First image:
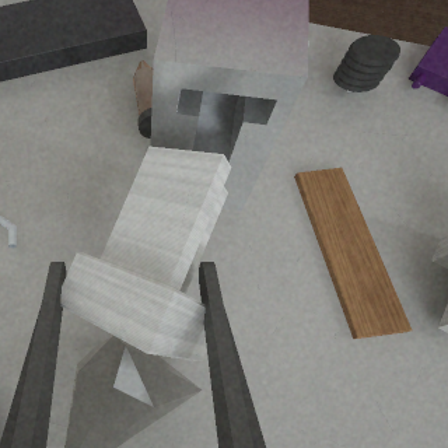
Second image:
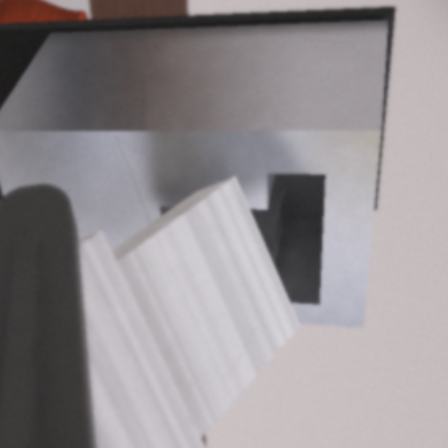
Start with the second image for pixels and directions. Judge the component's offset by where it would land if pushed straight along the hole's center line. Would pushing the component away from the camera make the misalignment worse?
No
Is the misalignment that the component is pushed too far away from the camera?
No
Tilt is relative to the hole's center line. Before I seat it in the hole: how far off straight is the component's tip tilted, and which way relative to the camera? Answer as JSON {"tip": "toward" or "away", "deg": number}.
{"tip": "away", "deg": 9.4}
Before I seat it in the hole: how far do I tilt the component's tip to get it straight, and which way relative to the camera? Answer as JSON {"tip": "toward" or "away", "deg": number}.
{"tip": "toward", "deg": 9.4}
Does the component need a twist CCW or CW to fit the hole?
It needs a 27.7° twist CW.
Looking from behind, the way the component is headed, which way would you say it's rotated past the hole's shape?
Counterclockwise.
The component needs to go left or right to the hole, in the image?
Right
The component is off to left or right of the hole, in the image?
Left
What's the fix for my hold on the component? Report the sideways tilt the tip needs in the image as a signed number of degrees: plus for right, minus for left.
-19.8°
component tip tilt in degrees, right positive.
19.8
